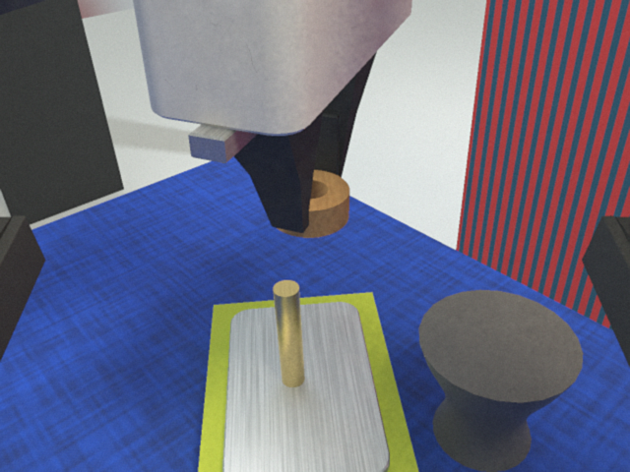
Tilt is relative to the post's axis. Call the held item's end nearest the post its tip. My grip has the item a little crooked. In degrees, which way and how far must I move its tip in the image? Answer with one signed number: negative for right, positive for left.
-2°
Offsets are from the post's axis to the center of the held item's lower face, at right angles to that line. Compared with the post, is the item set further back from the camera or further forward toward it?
Further forward
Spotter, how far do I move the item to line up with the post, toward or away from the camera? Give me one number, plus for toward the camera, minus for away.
-12.8 mm
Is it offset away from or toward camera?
Toward
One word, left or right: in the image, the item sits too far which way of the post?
right
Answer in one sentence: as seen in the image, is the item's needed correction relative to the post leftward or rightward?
Its needed correction is leftward.
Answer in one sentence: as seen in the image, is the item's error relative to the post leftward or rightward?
Its error is rightward.
